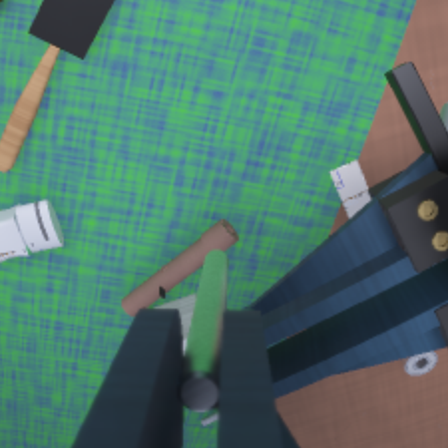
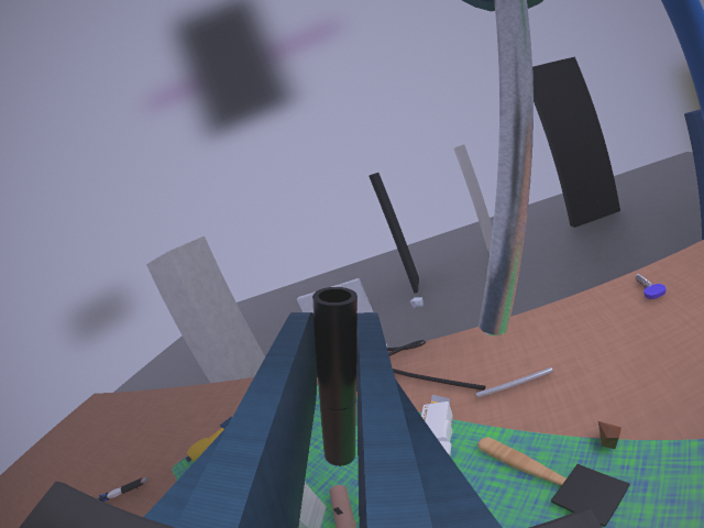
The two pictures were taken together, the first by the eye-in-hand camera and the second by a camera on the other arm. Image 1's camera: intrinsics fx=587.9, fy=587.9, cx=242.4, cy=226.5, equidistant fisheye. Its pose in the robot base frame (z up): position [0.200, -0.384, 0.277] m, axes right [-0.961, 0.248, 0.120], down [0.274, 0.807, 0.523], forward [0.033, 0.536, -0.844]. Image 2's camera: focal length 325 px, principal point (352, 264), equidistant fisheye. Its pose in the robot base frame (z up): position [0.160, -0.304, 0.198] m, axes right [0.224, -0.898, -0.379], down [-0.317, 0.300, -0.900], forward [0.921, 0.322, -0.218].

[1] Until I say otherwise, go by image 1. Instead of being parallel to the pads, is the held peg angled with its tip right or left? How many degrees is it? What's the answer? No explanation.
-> 0°
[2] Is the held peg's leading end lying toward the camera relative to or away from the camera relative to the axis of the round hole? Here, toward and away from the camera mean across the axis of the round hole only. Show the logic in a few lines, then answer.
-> Image 1: tip at (216, 260), round hole at (218, 392)
Image 2: tip at (492, 329), round hole at (334, 295)
Let g be the gap along the axis, d the offset away from image 1's camera, and s the offset to the right in image 1
s ≈ -2.9 mm
In image 1 it looks -30.2 mm out along the axis: 0.44 g + 0.9 d + 0.02 s = -30.2
In image 2 it looks -7.4 mm out along the axis: 0.91 g + 0.25 d - 0.33 s = -7.4
Solving: g = 0.0 mm, d = -33.5 mm
=> toward
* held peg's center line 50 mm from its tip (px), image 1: (207, 335)
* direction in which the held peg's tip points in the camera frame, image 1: [-0.01, -0.17, 0.99]
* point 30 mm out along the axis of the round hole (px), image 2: (332, 153)
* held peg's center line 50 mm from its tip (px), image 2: (514, 41)
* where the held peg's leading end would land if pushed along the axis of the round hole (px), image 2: (492, 330)
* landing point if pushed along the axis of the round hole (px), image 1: (216, 260)
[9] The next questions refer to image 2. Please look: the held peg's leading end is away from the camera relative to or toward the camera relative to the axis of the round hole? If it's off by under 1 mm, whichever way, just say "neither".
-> toward
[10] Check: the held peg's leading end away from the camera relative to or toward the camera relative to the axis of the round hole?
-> toward
